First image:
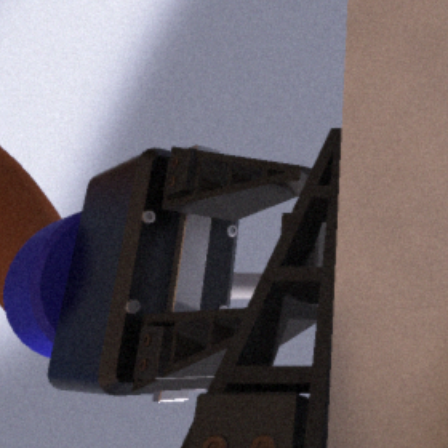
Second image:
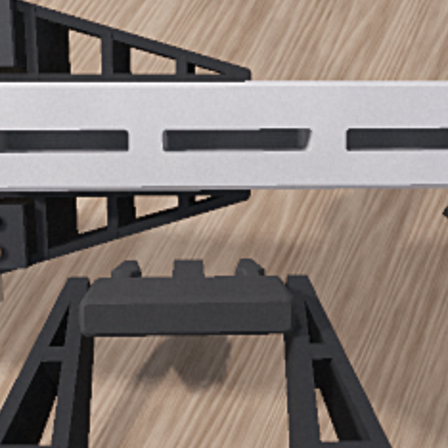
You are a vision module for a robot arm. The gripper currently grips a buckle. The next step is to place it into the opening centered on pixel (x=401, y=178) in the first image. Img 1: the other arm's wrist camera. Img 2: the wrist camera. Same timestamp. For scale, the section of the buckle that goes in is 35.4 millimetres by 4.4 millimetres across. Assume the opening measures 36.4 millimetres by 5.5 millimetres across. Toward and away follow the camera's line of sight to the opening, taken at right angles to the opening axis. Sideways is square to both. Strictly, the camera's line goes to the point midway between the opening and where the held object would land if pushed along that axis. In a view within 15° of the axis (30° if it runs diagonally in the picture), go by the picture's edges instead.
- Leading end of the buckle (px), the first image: [288, 225]
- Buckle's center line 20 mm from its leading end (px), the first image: [303, 237]
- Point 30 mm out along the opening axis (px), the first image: [403, 204]
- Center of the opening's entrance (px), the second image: [237, 140]
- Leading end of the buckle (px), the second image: [188, 268]
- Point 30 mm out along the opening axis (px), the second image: [246, 144]
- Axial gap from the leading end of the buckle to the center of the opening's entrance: 3.1 mm
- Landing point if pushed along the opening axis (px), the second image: [188, 265]
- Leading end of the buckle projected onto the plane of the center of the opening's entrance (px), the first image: [286, 222]
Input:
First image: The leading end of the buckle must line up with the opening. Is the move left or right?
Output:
Right
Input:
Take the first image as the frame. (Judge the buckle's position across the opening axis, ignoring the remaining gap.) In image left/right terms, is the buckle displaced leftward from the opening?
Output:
Yes
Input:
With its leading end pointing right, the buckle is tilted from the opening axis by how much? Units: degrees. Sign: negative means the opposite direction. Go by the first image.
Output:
-1
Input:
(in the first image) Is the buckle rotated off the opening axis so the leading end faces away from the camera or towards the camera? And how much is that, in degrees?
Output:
0°
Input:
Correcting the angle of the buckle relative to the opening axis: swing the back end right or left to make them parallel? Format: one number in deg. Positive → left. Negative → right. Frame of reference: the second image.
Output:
1
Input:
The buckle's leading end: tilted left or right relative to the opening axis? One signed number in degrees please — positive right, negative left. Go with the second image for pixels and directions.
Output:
-1
